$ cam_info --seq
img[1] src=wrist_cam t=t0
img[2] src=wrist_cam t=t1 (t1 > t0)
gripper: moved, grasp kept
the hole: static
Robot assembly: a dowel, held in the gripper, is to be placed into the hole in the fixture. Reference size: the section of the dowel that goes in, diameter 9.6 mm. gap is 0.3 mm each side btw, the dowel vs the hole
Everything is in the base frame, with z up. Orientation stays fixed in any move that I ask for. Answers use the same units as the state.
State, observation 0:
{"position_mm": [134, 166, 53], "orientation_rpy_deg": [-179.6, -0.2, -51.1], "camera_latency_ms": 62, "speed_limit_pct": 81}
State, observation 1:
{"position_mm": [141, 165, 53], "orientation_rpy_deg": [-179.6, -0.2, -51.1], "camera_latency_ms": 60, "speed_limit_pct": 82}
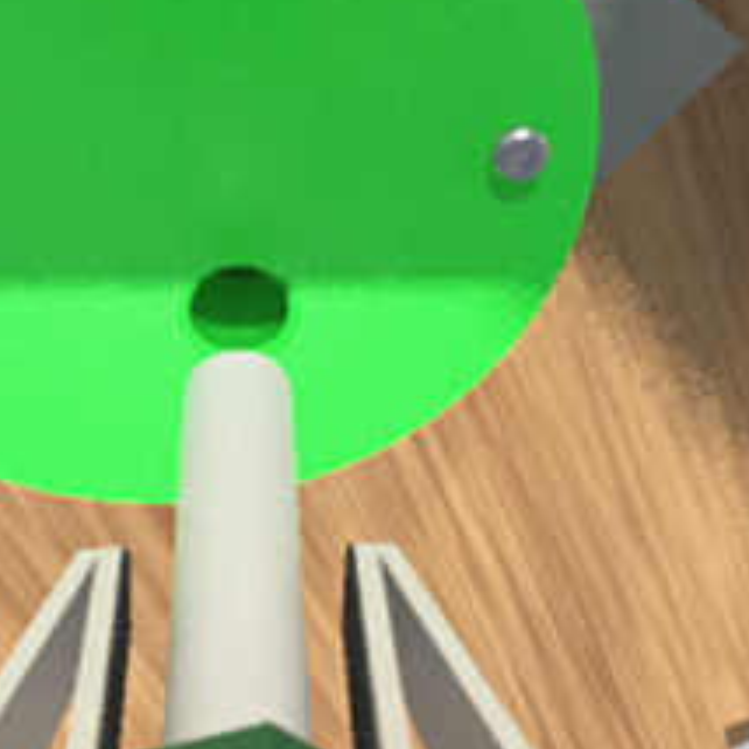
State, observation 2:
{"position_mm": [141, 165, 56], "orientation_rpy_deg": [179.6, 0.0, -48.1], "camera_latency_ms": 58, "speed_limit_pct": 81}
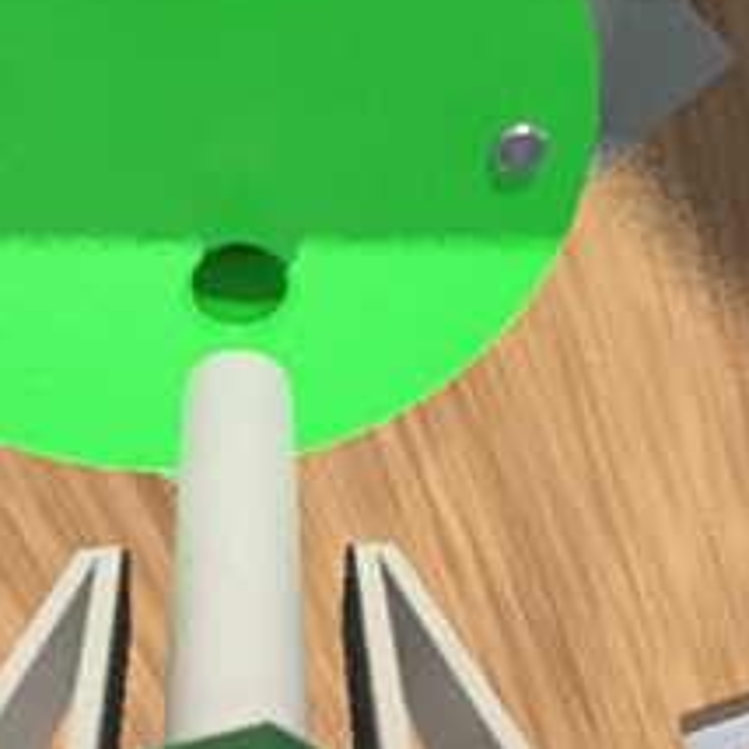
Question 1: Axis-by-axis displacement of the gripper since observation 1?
[0, 0, 3]
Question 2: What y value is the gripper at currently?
165 mm
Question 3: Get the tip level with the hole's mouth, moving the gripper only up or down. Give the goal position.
[141, 165, 40]
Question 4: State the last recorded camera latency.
58 ms
